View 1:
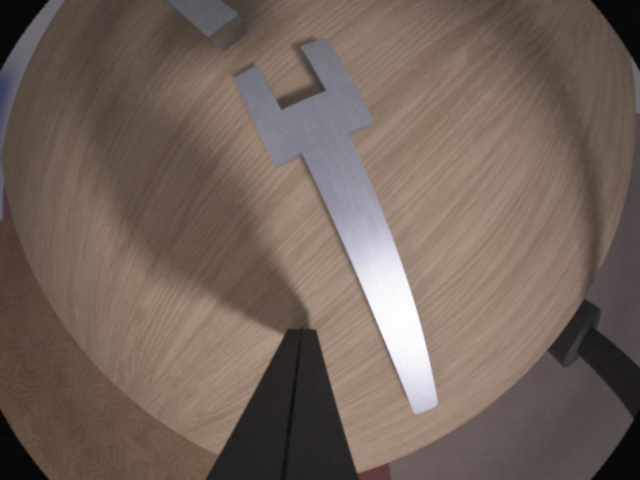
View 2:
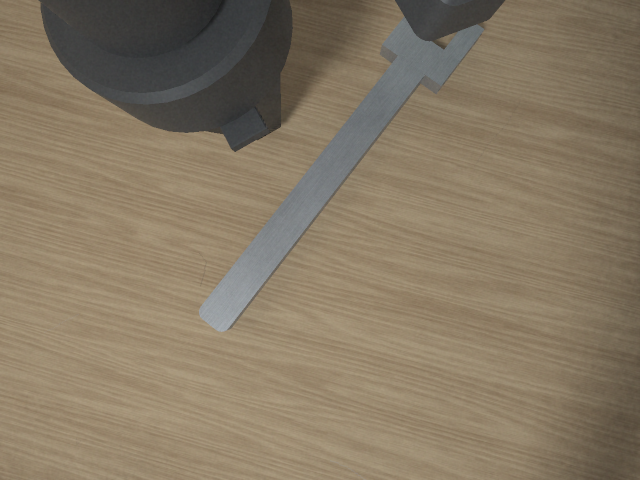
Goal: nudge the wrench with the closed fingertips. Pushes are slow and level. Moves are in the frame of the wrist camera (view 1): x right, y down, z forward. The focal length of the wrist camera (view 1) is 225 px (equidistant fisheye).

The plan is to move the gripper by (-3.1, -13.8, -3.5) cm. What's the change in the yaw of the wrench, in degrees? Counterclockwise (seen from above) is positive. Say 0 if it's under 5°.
0
